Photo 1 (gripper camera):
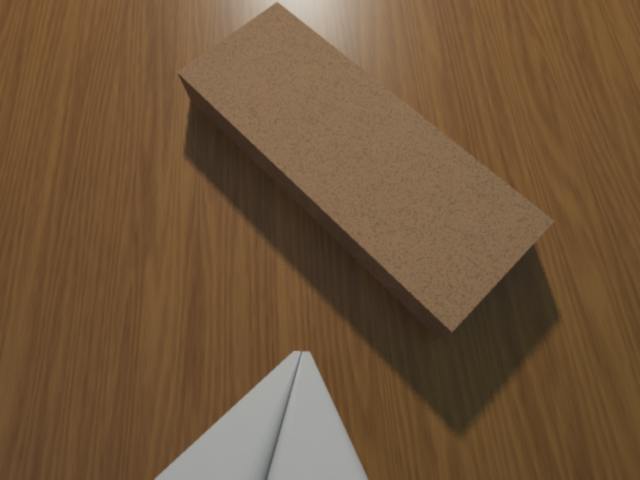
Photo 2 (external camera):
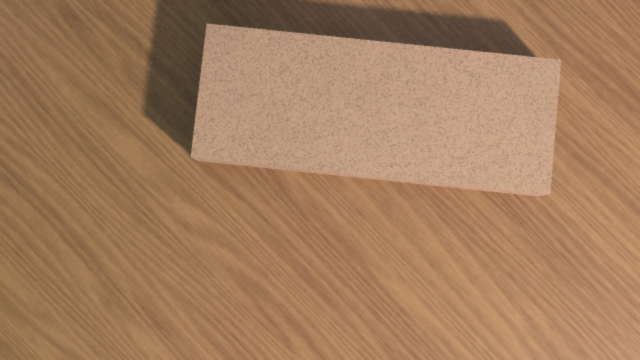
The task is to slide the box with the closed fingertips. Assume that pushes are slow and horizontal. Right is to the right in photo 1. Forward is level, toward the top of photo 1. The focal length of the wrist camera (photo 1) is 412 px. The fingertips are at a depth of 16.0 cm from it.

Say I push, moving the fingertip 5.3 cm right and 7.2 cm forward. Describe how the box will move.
It slides, and turns counterclockwise by about 20° (seen from above).
